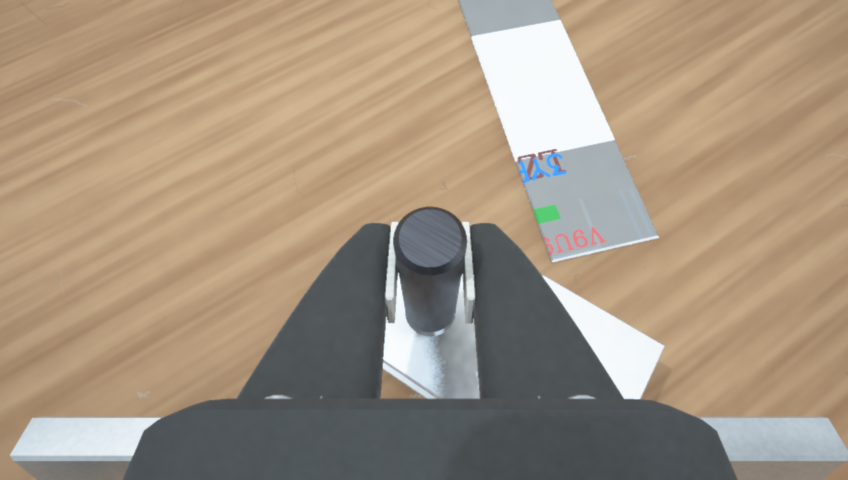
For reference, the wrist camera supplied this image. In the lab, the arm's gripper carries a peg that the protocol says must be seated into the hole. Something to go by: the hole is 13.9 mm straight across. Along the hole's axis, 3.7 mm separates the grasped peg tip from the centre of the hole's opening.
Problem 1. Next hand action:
It's lined up and straight, so push it straight in.

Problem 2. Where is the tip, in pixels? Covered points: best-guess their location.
(430, 308)

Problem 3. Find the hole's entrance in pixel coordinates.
(430, 310)

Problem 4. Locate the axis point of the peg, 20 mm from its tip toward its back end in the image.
(430, 285)

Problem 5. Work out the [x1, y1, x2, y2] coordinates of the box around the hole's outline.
[404, 286, 455, 336]

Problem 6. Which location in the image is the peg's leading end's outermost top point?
(430, 287)

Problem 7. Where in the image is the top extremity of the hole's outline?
(430, 286)

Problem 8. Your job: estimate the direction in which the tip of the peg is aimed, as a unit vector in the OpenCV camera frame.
[0.00, 0.40, 0.92]

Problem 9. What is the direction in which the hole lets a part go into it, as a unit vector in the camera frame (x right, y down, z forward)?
[0.00, 0.40, 0.92]

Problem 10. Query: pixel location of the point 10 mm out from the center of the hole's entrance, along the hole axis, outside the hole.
(430, 300)

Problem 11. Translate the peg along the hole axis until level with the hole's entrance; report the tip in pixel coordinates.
(430, 311)

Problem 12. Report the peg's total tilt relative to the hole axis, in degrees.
0.4
